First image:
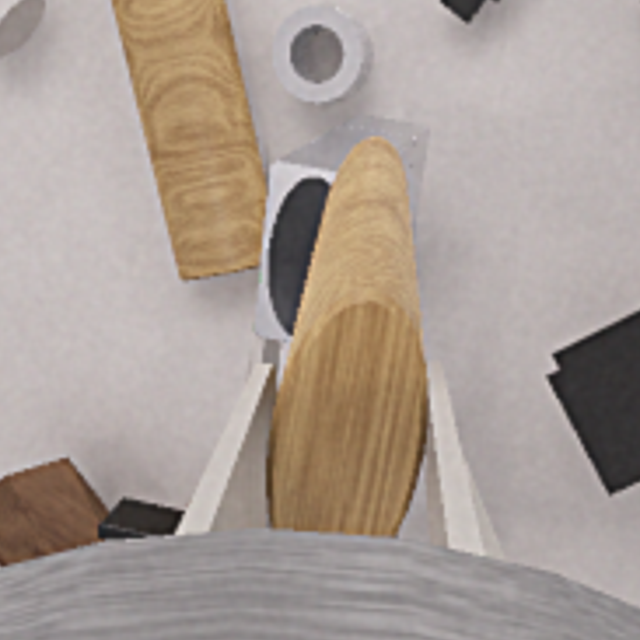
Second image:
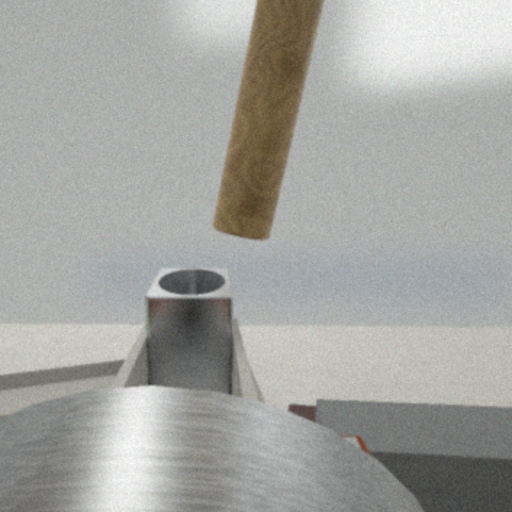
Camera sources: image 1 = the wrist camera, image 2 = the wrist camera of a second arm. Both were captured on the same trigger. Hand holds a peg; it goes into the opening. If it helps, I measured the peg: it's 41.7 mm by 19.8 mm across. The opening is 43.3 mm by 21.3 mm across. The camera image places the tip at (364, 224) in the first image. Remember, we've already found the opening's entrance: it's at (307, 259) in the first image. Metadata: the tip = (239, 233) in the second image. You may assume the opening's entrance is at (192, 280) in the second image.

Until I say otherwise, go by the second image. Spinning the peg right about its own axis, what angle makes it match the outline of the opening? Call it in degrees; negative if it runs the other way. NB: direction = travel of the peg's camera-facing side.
2
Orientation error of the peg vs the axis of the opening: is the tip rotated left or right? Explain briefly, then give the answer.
Tip at (239, 233)
50 mm back along its center line: (274, 71)
If it were straight, that would be at (244, 67)
The difference has a component of 31.4 px right
At about 3.25 px/mm, that's 31.4 / 3.25 = 9.7 mm
Its rear end leans asin(9.7 / 50) = 11° that way, so its tip points left
So: Left
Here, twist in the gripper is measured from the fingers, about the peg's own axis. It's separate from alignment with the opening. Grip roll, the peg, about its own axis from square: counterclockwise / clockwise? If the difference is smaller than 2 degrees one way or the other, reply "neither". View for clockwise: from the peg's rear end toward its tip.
Clockwise
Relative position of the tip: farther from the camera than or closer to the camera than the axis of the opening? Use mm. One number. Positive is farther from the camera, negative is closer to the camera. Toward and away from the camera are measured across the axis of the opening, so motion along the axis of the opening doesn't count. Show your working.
The second image: tip at (239, 233), opening at (192, 280)
The first image: tip at (364, 224), opening at (307, 259)
Let g be the gap along the axis, d the offset away from the second image's camera, and s the offset to the right in the second image
s ≈ 15.7 mm
In the second image it looks 15.6 mm out along the axis: 0.98 g + 0.19 d - 0.01 s = 15.6
In the first image it looks -15.9 mm out along the axis: 0.35 g - 0.73 d - 0.58 s = -15.9
Solving: g = 13.1 mm, d = 15.6 mm
So: 15.6
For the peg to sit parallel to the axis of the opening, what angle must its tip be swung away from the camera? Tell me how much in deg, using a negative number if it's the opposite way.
2
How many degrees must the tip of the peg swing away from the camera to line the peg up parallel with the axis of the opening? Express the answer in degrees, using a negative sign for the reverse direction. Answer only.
2
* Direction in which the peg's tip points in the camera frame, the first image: [0.01, -0.38, 0.92]
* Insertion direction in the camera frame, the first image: [0.21, -0.38, 0.90]
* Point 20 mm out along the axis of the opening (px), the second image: (191, 215)
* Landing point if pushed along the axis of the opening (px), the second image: (239, 272)
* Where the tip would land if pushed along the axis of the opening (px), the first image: (375, 213)
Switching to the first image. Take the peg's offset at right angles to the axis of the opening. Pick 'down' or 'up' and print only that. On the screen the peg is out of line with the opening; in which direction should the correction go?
down
